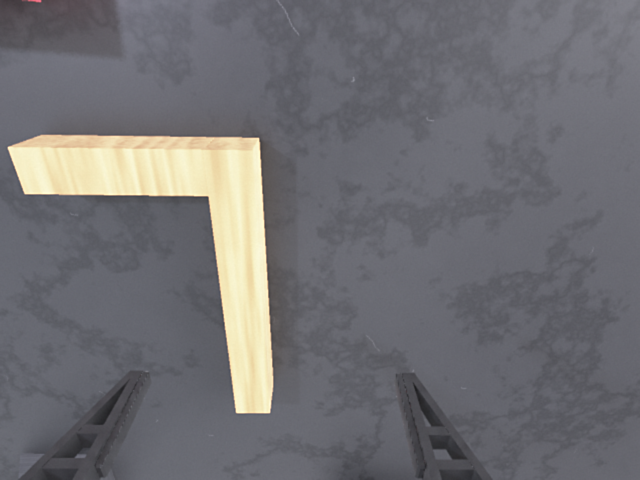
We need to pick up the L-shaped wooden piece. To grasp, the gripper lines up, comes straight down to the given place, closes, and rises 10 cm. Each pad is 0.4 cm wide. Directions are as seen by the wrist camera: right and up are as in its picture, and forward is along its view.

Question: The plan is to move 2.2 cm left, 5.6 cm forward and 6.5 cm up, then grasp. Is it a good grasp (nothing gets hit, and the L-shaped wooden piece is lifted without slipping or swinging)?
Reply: No

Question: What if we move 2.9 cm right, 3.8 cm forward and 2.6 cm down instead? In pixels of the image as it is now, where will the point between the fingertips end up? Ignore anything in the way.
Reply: (361, 409)

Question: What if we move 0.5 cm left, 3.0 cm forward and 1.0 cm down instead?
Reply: (269, 376)

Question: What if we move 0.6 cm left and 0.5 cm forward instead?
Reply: (256, 371)
